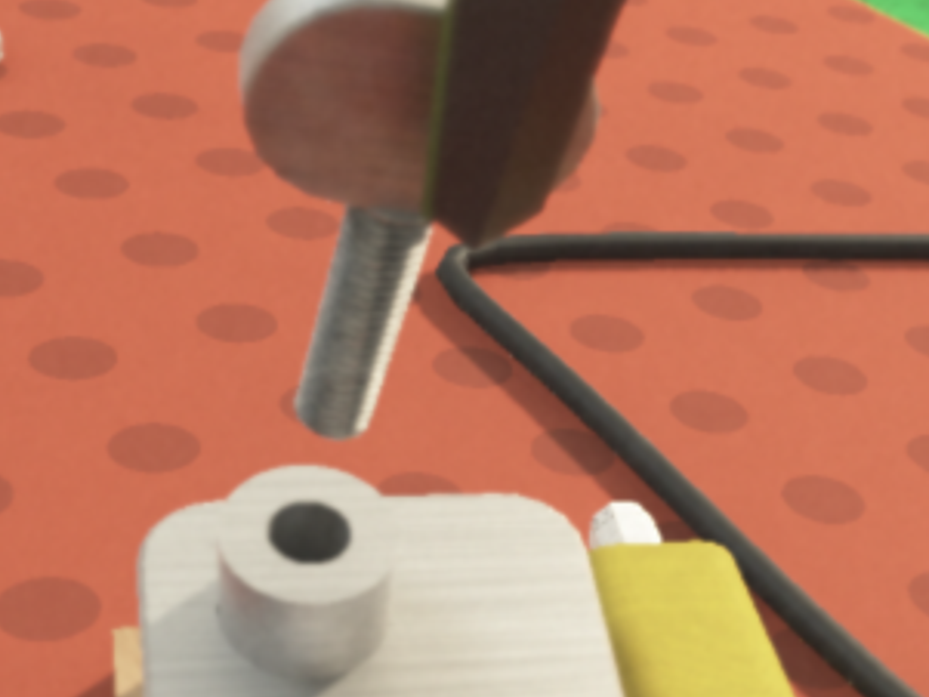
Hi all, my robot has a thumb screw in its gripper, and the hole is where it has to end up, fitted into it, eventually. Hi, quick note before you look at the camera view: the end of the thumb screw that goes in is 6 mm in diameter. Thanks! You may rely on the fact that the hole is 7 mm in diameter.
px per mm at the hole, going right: 12.3
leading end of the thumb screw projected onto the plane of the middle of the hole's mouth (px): (323, 523)
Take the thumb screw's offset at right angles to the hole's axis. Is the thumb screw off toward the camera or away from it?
away
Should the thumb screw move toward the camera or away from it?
toward
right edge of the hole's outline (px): (352, 535)
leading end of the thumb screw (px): (331, 412)
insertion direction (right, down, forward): [-0.19, 0.58, 0.79]
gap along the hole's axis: 13 mm
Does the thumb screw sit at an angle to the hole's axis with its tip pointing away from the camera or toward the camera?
away
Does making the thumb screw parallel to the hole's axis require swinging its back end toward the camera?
no
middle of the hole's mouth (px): (309, 532)
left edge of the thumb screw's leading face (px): (294, 405)
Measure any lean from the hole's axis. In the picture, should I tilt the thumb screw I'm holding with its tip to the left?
No
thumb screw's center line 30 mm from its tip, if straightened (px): (356, 72)
